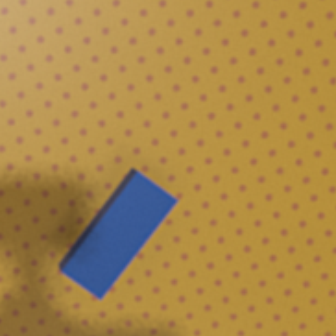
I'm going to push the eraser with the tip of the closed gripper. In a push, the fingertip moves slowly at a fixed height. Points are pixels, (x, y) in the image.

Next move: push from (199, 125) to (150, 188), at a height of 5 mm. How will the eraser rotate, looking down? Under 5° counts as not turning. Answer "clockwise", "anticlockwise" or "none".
none
